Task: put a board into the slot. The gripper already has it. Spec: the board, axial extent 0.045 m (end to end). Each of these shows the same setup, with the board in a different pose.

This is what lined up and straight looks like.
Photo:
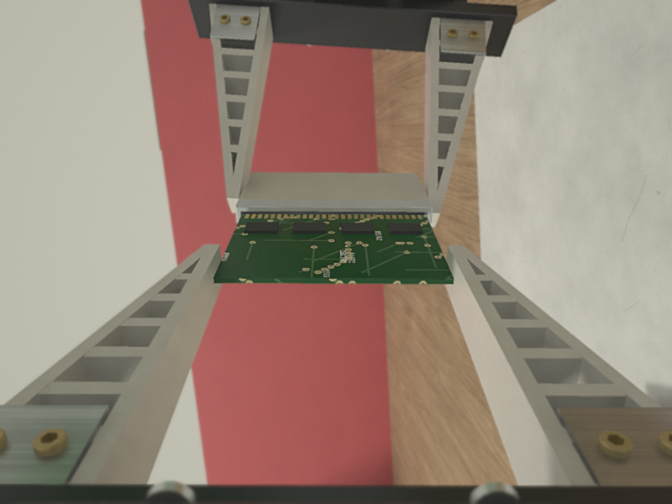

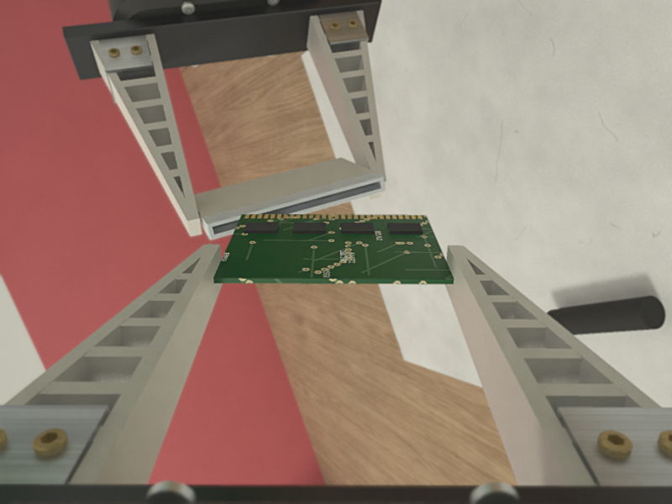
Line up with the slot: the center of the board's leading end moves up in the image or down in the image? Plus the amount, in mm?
0.9 mm up
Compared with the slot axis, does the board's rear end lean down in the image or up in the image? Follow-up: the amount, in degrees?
4° down
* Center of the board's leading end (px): [334, 216]
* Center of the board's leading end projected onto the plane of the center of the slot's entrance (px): [320, 207]
